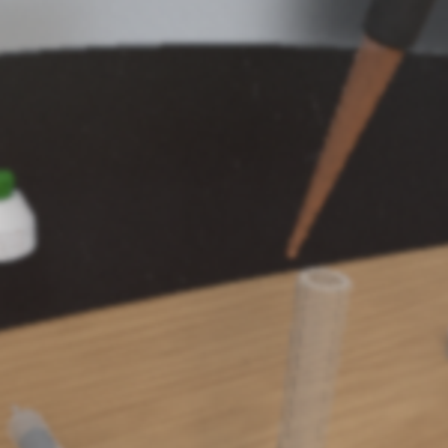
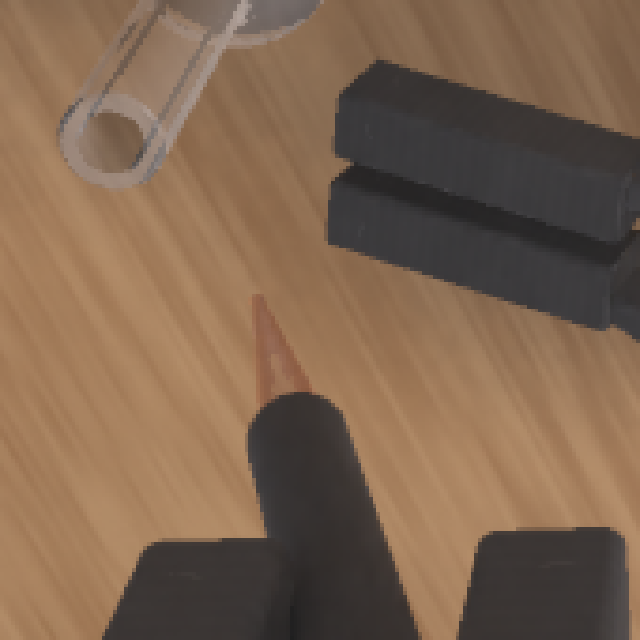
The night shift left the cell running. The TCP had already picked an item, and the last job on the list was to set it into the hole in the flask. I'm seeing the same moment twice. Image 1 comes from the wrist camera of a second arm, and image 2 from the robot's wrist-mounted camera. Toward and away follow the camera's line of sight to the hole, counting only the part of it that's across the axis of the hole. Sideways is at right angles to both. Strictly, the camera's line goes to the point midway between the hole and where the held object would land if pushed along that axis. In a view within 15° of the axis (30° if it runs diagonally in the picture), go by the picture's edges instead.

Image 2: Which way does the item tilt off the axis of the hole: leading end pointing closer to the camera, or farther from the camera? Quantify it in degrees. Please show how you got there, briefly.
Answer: Leading end at [257, 299]
50 mm back along its center line: [311, 487]
If it were straight, that would be at [125, 615]
The difference has a component of 169.5 px closer to the camera
At about 11.73 px/mm, that's 169.5 / 11.73 = 14.5 mm
Its tail end leans asin(14.5 / 50) = 17° that way, so its leading end points farther from the camera
Answer: 17 degrees farther
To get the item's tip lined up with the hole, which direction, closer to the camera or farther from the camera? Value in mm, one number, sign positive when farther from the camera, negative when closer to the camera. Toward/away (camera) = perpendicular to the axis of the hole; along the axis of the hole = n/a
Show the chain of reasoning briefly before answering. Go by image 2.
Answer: Image 2: leading end at [257, 299], hole at [110, 142]
Image 1: leading end at [290, 254], hole at [324, 278]
Let g be the gap along the axis, d the offset away from image 2's camera, and s the offset to the right in image 2
s ≈ 18.4 mm
In image 2 it looks 6.1 mm out along the axis: 0.47 g + 0.88 d - 0.07 s = 6.1
In image 1 it looks 3.1 mm out along the axis: 0.92 g + 0.07 d - 0.38 s = 3.1
Solving: g = 10.8 mm, d = 2.6 mm
Answer: -2.6
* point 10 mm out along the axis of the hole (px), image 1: [331, 228]
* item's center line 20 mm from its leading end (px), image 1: [336, 150]
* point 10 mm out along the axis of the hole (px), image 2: [83, 188]
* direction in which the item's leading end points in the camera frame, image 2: [-0.30, -0.14, 0.94]
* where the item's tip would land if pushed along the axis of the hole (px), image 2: [279, 246]
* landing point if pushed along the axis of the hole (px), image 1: [283, 315]
